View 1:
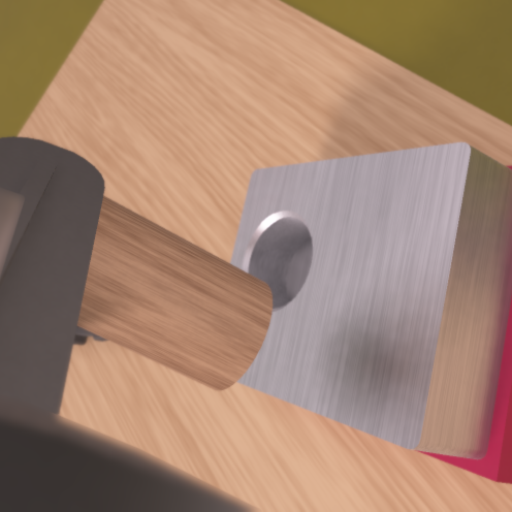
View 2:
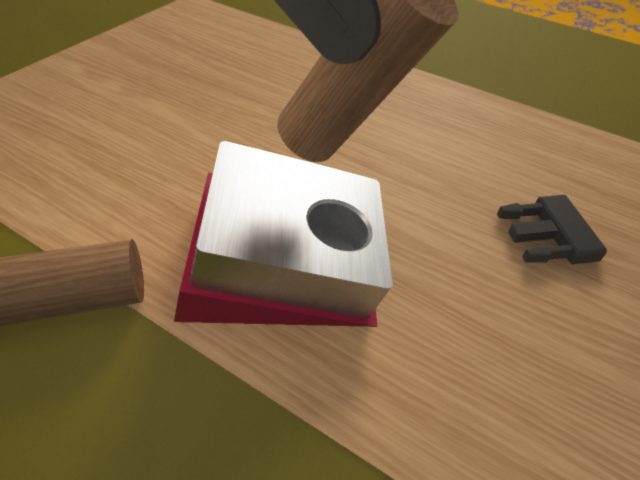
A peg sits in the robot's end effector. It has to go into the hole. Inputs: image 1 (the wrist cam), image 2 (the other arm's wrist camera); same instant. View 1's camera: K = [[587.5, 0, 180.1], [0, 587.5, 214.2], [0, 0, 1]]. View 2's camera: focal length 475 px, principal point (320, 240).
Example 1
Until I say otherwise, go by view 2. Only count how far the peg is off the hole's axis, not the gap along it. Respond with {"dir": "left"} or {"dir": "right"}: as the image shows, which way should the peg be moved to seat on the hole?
{"dir": "right"}
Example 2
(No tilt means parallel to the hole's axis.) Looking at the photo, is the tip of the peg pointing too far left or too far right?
It's pointing too far left.
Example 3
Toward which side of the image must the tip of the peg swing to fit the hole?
Right
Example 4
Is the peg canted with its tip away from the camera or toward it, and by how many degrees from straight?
Tip away from the camera, 8°
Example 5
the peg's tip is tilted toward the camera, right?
no
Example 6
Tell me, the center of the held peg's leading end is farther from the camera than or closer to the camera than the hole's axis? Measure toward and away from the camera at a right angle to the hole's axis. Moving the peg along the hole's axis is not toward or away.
Farther
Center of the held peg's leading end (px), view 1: (237, 334)
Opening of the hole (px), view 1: (274, 260)
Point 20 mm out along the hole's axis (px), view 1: (216, 241)
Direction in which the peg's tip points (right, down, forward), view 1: [0.85, 0.47, 0.25]
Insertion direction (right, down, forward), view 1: [0.83, 0.29, 0.48]
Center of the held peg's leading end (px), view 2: (307, 134)
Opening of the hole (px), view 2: (339, 224)
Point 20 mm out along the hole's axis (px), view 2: (357, 188)
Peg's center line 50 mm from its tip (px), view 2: (383, 39)
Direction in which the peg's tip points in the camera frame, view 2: [-0.50, 0.42, 0.76]
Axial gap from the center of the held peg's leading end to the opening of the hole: 23.0 mm
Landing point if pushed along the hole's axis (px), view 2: (291, 177)
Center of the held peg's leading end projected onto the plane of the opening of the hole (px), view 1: (312, 352)
